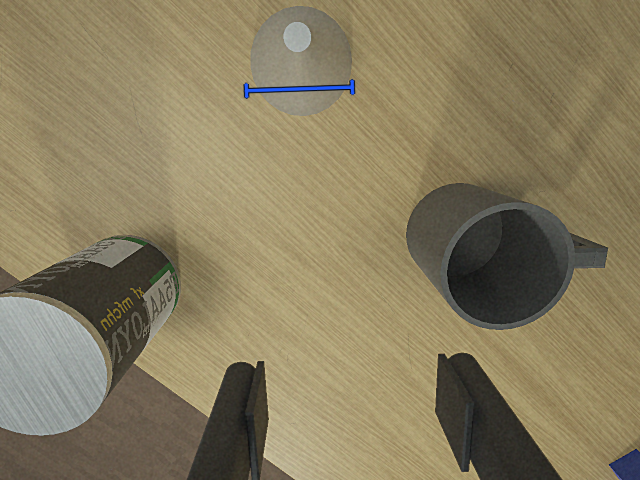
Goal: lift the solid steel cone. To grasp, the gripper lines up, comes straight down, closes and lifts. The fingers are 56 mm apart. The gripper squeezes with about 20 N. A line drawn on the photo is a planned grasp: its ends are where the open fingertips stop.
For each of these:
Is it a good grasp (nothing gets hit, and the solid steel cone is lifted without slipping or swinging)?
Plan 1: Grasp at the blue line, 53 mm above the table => No
